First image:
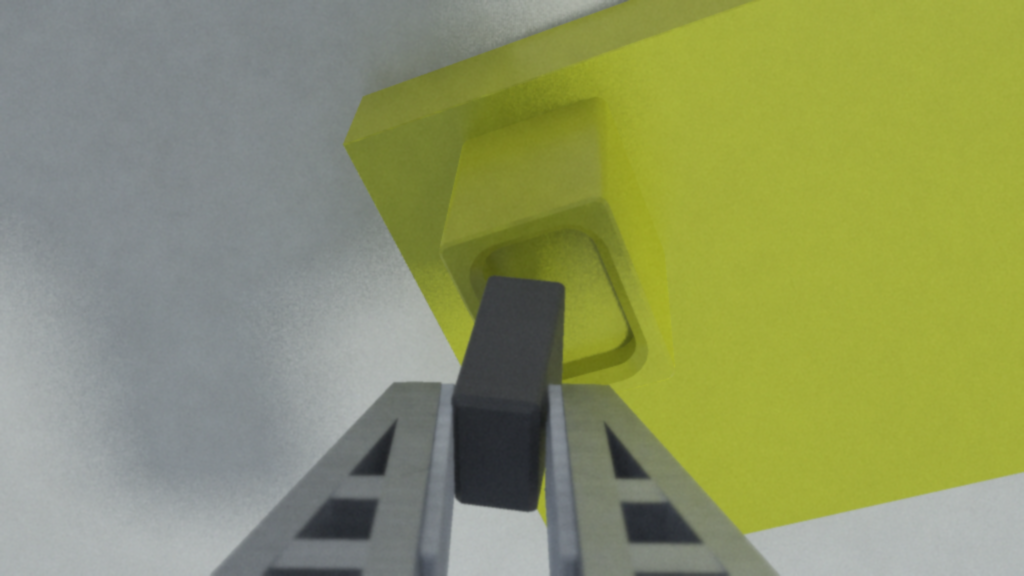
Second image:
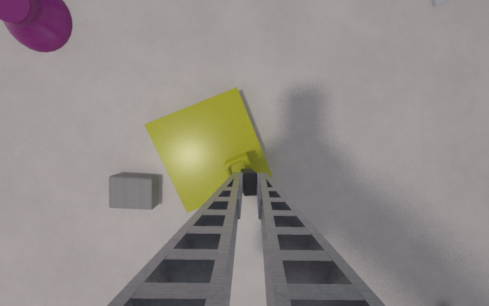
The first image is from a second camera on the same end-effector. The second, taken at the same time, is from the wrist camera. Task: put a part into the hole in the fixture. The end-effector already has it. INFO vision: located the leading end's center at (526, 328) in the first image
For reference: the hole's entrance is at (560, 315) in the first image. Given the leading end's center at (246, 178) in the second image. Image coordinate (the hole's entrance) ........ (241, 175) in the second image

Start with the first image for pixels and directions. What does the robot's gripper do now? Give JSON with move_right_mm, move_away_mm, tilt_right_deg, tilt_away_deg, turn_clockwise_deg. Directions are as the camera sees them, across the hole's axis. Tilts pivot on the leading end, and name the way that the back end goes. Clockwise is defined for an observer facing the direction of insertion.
{"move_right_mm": 3.7, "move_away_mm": 0.9, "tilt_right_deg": 6, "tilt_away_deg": -3, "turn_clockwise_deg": -22}
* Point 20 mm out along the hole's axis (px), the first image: (554, 430)
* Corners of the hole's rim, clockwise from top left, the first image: (472, 262), (586, 227), (644, 365), (537, 394)
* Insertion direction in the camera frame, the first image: [0.06, -0.56, 0.83]
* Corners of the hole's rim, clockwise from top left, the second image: (227, 167), (244, 160), (254, 184), (238, 190)
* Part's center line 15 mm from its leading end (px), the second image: (249, 182)
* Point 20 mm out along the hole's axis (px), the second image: (241, 182)
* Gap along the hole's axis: 4.3 mm
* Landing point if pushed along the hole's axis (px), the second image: (246, 177)
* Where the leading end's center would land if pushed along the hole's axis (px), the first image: (528, 306)
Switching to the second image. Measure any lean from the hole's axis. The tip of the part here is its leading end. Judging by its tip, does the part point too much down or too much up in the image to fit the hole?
down
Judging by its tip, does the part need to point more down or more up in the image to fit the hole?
up
